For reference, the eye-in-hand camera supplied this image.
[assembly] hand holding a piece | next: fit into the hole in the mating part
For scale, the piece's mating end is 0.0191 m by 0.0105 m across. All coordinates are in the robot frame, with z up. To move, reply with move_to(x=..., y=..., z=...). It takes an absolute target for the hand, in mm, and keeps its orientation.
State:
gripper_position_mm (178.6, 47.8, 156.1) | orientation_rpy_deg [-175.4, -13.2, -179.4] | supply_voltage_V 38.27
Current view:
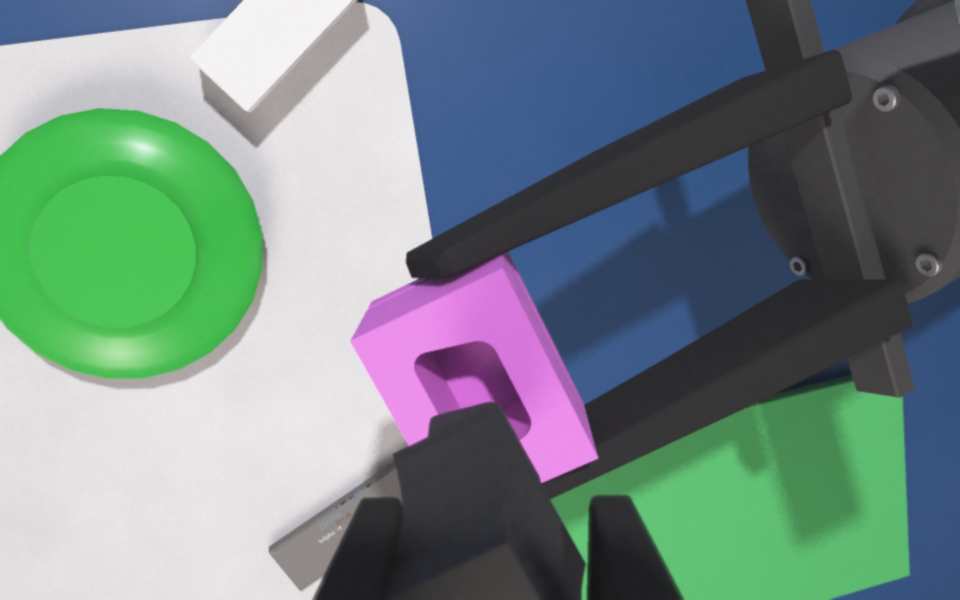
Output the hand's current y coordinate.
47.8
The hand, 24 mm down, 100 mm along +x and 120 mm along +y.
move_to(x=278.6, y=167.8, z=132.1)
